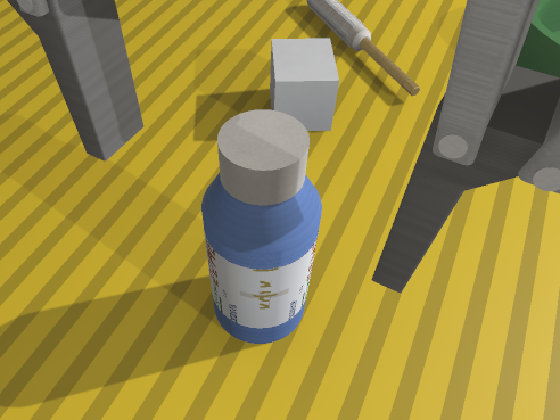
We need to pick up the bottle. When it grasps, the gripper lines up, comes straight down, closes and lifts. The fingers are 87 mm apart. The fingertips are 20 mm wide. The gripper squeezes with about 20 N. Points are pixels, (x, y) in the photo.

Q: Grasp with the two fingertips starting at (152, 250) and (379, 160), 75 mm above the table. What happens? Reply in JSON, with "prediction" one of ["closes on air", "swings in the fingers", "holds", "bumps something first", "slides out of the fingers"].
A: {"prediction": "holds"}
